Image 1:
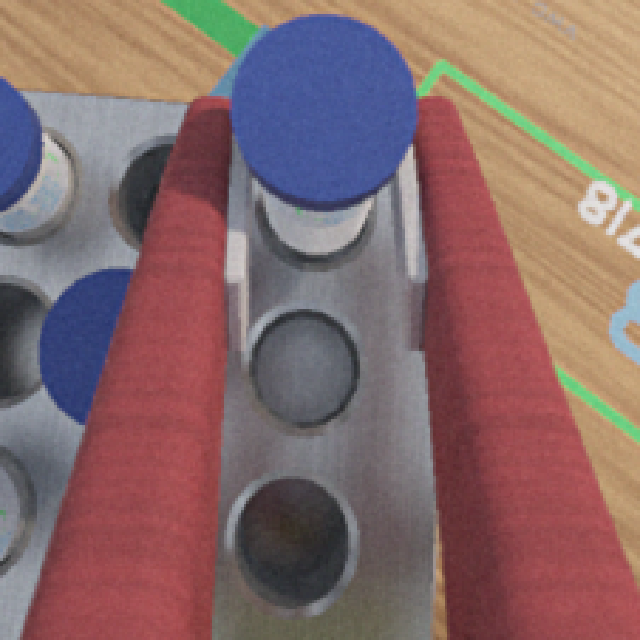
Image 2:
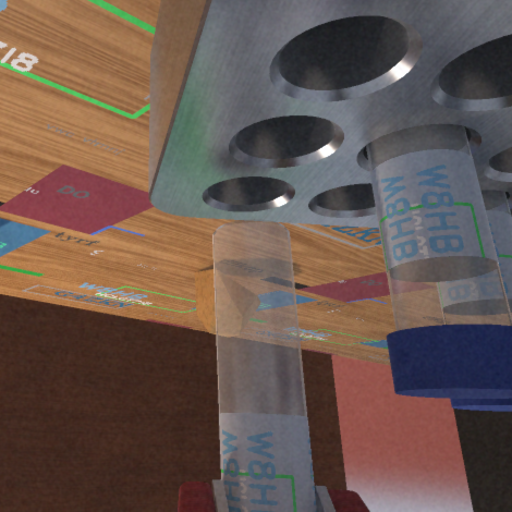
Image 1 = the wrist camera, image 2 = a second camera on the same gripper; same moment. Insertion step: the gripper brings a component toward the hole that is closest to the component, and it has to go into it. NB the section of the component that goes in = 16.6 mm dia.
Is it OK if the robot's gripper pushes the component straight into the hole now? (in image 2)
Yes. It's lined up and straight, so push it straight in.
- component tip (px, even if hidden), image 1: (316,201)
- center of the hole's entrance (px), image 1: (316,208)
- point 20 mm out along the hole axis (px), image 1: (317,191)
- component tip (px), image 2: (250,231)
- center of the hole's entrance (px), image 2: (247,195)
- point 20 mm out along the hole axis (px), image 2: (253,281)
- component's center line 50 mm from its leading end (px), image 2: (266,483)
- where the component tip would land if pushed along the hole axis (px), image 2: (247,195)
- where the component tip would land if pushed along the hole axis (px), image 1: (316,208)
